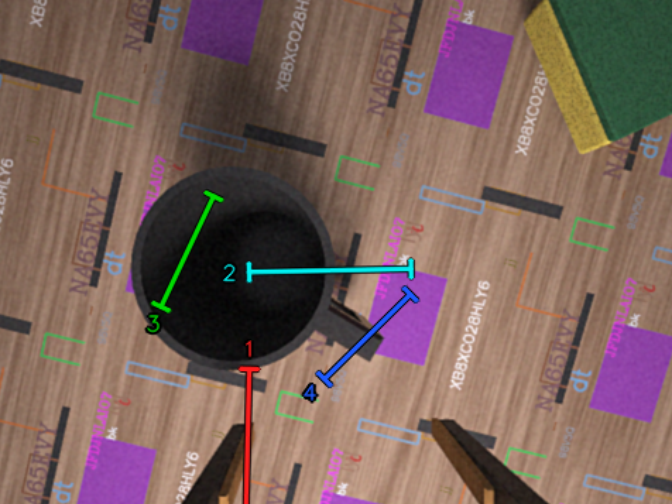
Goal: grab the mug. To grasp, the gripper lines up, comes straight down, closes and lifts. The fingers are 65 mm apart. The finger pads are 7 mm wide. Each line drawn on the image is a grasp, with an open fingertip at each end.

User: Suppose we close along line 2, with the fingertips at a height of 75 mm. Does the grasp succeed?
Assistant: Yes.
